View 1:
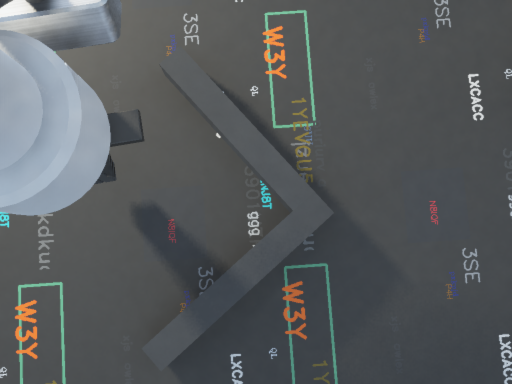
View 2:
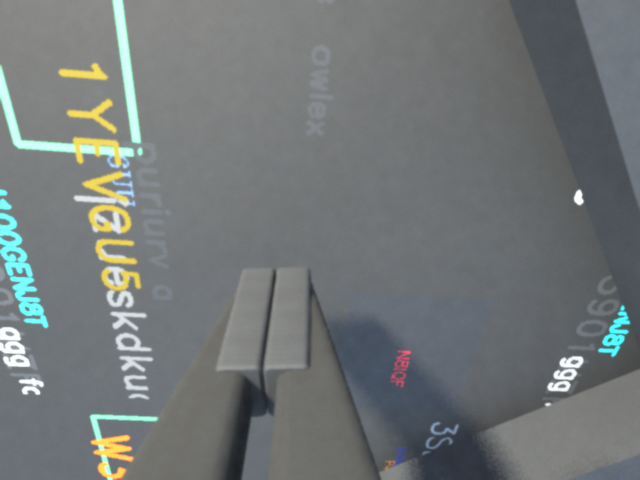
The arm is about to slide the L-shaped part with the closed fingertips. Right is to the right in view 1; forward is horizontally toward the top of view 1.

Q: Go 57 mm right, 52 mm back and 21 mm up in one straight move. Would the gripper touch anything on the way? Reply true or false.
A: false
